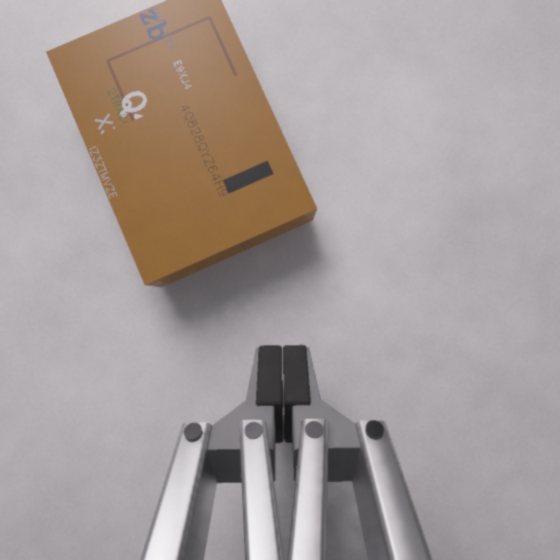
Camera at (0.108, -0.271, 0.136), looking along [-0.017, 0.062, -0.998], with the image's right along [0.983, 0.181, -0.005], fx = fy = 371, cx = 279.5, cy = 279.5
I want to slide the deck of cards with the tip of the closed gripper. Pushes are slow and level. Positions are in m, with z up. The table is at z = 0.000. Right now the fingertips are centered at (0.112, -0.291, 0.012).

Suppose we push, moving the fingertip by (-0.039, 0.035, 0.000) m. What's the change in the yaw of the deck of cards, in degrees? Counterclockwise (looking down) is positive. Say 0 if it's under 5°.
-11

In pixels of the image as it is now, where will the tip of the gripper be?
(186, 242)

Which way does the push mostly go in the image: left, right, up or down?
up

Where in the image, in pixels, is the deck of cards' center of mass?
(186, 140)

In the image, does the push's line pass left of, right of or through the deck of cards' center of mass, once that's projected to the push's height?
Left of it
